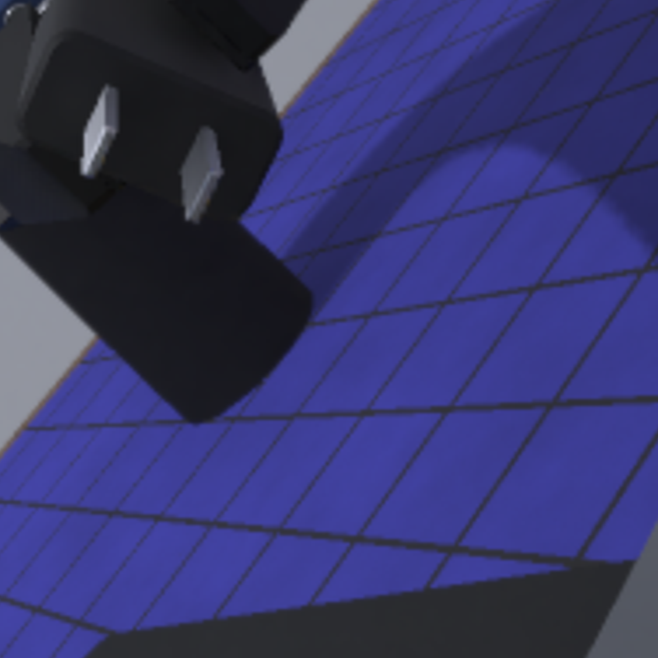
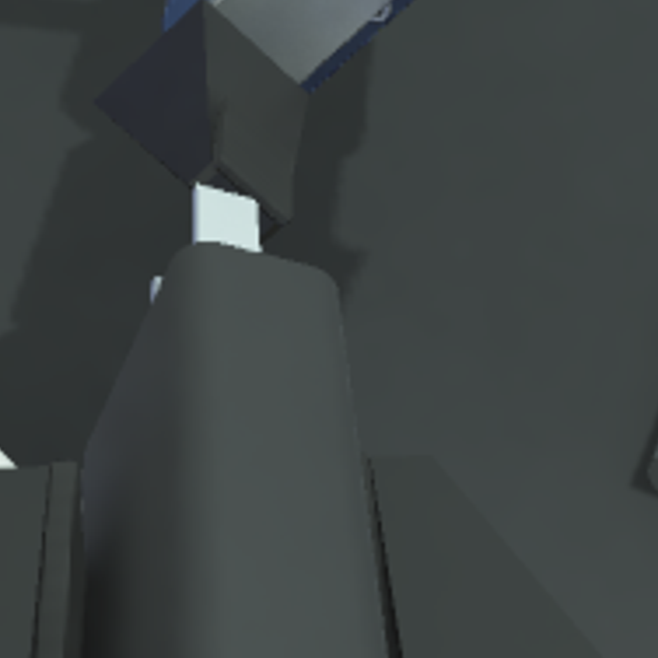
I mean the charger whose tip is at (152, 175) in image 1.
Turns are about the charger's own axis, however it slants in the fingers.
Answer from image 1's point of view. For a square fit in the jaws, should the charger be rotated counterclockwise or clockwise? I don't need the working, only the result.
clockwise
